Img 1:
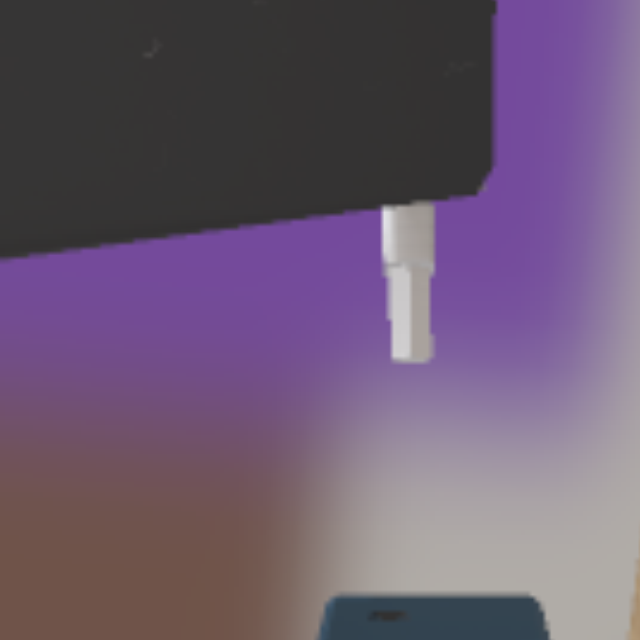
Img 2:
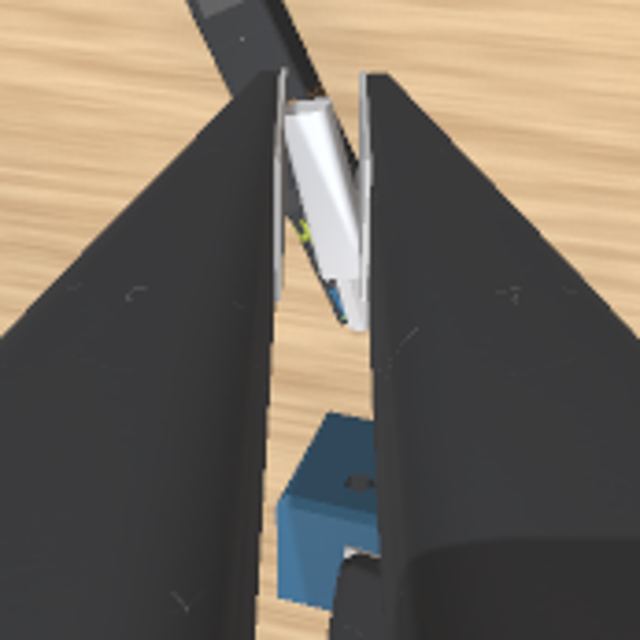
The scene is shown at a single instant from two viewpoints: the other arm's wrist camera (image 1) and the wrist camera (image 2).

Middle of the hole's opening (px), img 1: [389, 615]
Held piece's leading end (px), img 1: [411, 359]
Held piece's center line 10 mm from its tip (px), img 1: [408, 237]
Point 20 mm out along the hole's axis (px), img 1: [387, 380]
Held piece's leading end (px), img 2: [363, 324]
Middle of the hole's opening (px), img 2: [359, 482]
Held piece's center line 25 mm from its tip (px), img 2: [311, 132]
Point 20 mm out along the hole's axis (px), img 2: [362, 346]
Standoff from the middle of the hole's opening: 21.7 mm
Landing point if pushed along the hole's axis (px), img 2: [359, 471]
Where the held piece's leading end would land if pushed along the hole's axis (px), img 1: [412, 613]
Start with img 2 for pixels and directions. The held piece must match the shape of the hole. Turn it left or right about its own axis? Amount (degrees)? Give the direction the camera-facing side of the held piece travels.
Hard to tell from this view: probably between 9 degrees left and 24 degrees right. A closer look or another angle would help.
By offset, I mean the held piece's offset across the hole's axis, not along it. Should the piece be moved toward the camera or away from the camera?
toward the camera
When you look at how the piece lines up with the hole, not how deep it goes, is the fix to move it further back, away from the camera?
No
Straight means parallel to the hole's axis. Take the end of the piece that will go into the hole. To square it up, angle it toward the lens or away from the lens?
Away from the lens
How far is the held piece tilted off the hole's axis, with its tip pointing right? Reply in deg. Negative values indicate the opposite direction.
14
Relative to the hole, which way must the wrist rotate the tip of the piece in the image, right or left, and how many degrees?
Left, 14 degrees
